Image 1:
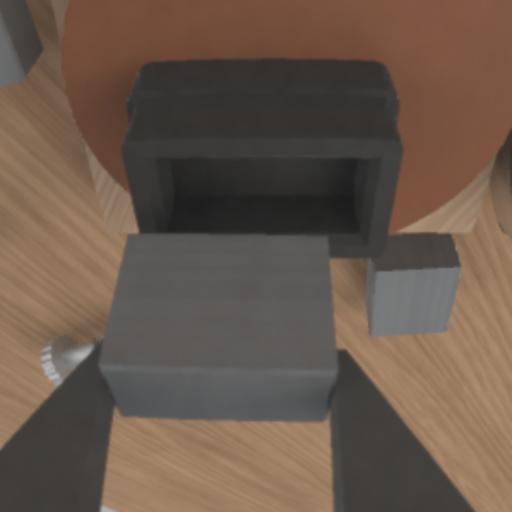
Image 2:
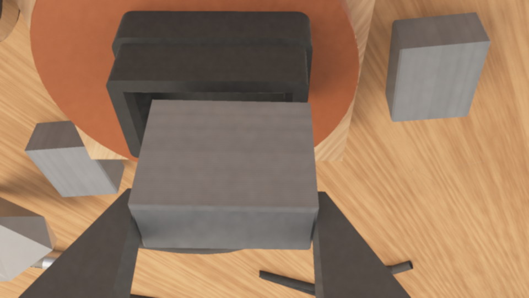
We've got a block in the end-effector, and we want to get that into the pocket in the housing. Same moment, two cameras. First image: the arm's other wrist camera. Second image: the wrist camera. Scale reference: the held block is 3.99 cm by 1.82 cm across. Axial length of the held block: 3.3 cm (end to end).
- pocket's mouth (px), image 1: (262, 203)
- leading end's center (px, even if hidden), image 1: (228, 262)
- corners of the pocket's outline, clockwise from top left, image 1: (154, 165), (370, 164), (359, 239), (167, 240)
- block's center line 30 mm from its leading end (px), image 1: (219, 386)
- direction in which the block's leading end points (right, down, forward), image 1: [0.01, -0.77, 0.64]
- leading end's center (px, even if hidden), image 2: (232, 123)
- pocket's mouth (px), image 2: (211, 123)
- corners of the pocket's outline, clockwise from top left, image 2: (131, 97), (285, 98), (283, 147), (147, 146)
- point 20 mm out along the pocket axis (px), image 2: (205, 178)
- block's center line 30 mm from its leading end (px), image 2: (226, 220)
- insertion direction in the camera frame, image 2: [0.01, -0.77, 0.64]
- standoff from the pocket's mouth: 8 mm
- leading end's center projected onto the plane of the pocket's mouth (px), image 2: (234, 101)
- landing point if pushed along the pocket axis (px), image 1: (230, 234)
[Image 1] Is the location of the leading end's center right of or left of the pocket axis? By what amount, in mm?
left, 7 mm
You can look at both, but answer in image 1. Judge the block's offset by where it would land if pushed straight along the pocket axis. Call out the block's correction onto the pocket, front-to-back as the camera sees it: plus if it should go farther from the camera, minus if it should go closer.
-10 mm
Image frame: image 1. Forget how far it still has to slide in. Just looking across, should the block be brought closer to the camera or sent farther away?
closer
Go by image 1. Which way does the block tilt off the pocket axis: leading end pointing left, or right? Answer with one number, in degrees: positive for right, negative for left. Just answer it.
0
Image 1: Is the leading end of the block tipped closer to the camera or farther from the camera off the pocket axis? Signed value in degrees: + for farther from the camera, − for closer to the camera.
0
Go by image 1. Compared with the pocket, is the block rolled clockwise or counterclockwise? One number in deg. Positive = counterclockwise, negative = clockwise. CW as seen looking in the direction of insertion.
-1
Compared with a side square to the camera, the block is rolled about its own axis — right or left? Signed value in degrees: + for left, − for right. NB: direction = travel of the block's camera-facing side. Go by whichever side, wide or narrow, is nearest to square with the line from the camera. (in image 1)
5
